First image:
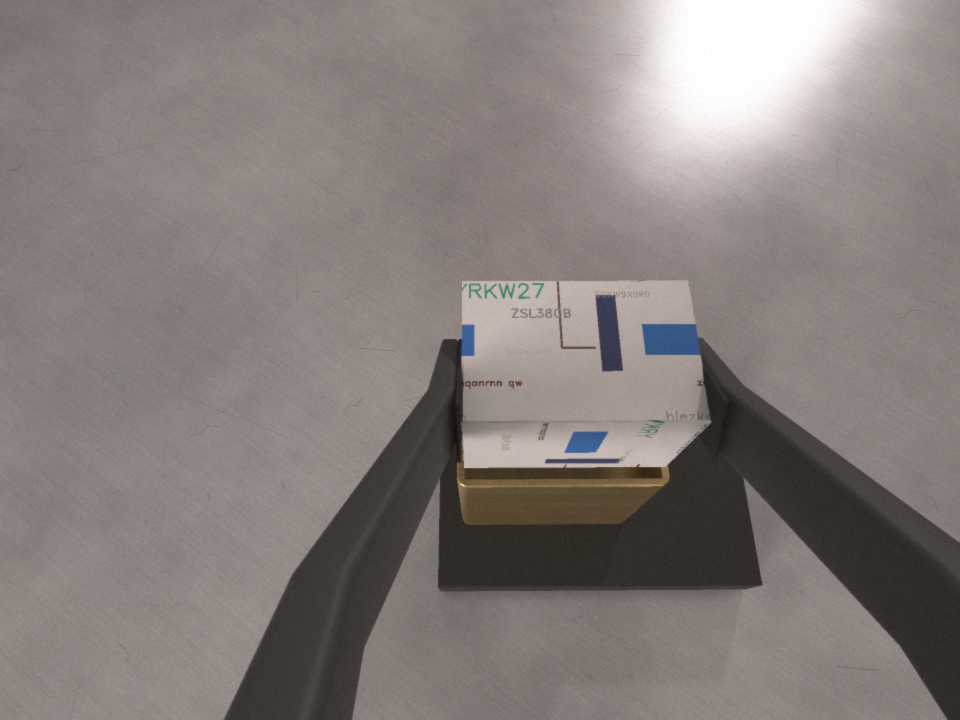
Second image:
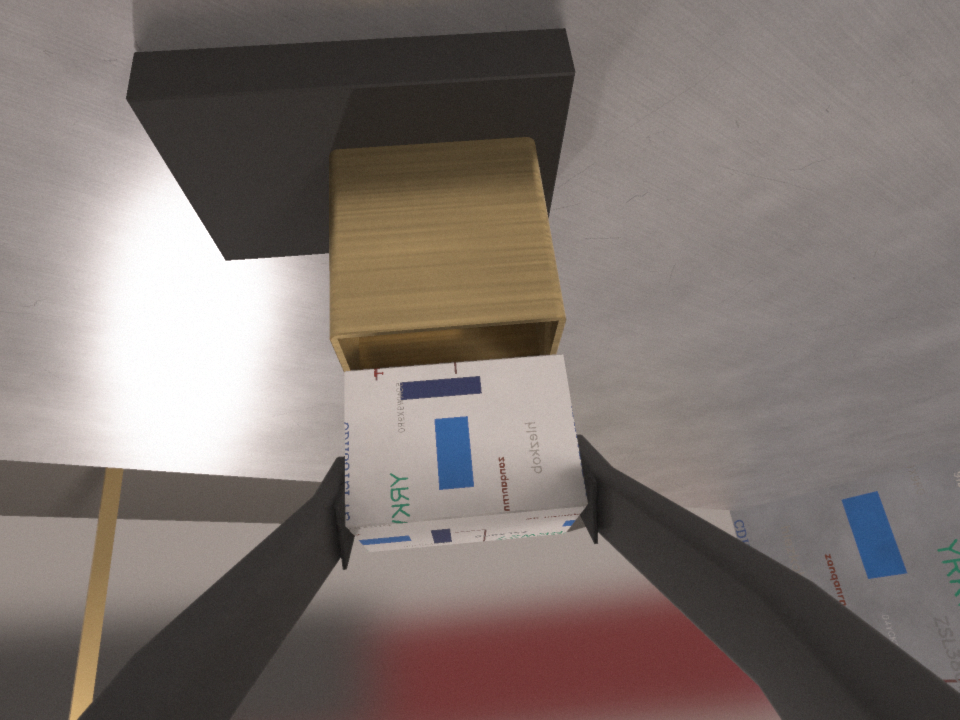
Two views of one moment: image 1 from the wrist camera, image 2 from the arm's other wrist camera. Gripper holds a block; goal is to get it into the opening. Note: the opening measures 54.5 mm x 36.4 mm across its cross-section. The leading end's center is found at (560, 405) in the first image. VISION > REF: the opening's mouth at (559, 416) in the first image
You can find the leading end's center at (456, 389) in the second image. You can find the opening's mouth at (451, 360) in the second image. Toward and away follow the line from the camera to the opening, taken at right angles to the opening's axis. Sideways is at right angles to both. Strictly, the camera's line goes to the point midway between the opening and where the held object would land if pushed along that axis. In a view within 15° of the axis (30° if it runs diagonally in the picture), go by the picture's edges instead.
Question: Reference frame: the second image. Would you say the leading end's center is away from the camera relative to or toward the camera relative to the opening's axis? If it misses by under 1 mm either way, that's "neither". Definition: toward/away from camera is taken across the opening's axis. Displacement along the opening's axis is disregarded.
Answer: neither
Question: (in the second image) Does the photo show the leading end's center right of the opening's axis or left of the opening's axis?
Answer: Right
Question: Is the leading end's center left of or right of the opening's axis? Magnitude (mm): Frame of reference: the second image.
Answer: 0.6 mm right
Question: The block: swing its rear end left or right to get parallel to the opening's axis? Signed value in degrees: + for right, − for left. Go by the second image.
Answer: 0
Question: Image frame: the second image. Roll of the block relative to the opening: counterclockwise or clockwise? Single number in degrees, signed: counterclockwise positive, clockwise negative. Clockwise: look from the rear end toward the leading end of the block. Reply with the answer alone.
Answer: 0
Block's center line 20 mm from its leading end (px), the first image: (570, 377)
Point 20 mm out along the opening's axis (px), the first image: (568, 390)
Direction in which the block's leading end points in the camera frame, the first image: [-0.01, 0.41, 0.91]
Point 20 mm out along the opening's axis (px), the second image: (457, 430)
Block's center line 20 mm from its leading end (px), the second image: (462, 462)
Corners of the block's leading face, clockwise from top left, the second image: (344, 370), (563, 353), (547, 404), (365, 419)
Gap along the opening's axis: 8.4 mm
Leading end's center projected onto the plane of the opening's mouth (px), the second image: (453, 360)
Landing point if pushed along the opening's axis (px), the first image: (557, 415)
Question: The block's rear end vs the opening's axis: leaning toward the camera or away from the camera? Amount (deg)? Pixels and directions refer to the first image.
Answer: 0°
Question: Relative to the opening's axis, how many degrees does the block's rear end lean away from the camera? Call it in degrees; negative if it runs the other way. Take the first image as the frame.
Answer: 0
